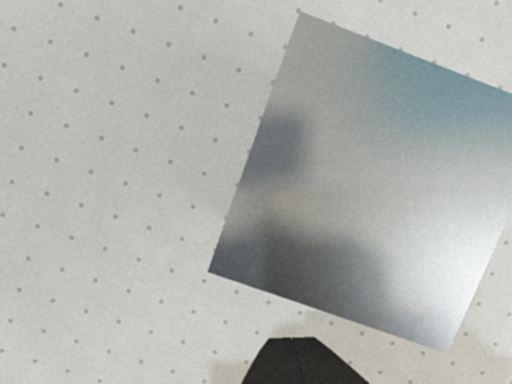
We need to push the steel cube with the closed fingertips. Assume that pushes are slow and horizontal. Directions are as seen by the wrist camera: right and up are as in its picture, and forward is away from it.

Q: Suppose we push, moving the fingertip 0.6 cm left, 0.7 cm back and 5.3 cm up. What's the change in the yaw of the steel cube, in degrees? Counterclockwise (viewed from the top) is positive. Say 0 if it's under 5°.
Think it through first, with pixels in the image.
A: The push goes from [291, 363] to [271, 161].
In the image, it goes mostly up.
The center of mass is at [342, 181]. Projected to the push's height, it's at [360, 187].
The push's line passes left of the center of mass.
Pushing up, left of the center of mass, turns it clockwise.
Answer: -38
